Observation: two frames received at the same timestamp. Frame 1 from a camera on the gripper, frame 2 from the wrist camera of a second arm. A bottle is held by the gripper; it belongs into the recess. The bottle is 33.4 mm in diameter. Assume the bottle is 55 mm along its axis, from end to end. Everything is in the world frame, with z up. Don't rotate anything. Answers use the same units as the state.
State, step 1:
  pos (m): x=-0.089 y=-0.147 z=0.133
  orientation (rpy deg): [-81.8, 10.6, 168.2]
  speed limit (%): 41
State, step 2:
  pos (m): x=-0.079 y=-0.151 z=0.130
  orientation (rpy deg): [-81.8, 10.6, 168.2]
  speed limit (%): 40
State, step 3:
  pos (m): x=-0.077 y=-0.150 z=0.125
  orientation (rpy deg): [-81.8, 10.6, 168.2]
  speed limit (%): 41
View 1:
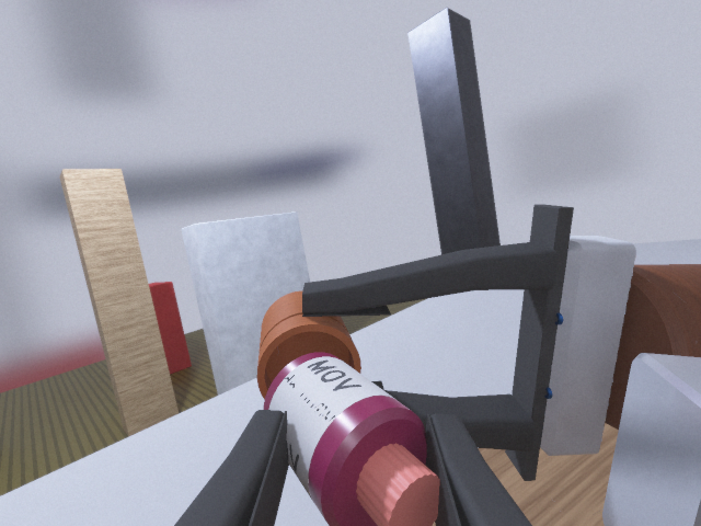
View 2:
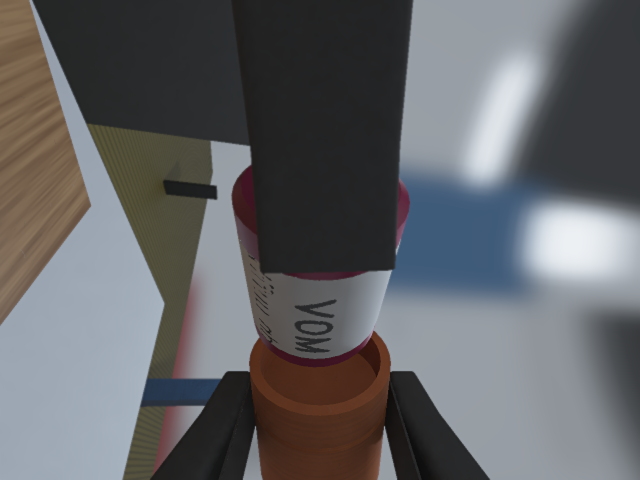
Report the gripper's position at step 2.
x=-0.079 y=-0.151 z=0.130
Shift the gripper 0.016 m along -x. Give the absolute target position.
x=-0.093 y=-0.150 z=0.125
